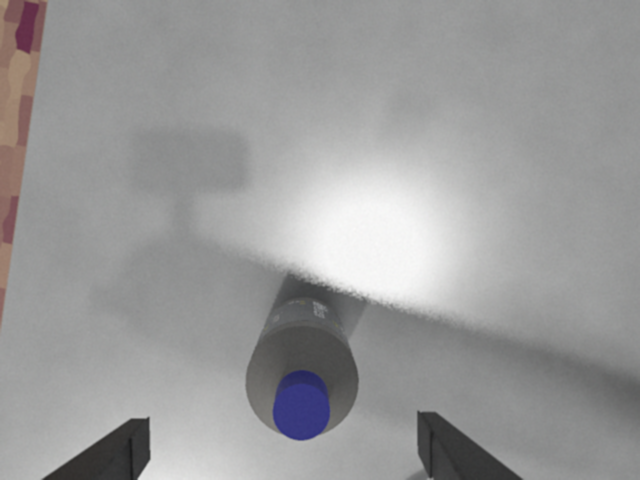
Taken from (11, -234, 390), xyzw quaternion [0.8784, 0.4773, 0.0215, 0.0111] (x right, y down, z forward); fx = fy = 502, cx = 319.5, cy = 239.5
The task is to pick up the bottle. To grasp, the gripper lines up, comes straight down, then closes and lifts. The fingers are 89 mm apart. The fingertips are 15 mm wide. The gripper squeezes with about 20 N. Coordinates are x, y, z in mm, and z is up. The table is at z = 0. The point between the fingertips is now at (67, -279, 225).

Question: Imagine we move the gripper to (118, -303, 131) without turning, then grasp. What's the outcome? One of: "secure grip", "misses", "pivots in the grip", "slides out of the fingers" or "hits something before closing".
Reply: misses

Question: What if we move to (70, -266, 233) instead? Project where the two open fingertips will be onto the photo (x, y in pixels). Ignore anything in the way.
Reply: (180, 435) and (459, 429)

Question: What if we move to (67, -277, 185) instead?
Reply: (183, 392) and (399, 387)

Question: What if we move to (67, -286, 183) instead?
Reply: (166, 403) and (380, 399)

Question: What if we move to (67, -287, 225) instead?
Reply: (129, 451) and (396, 445)

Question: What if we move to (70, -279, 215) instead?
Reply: (163, 432) and (415, 426)

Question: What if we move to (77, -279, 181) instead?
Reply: (196, 411) and (407, 406)

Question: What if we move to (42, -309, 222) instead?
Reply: (35, 423) and (300, 417)

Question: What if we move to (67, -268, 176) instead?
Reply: (207, 374) and (414, 370)
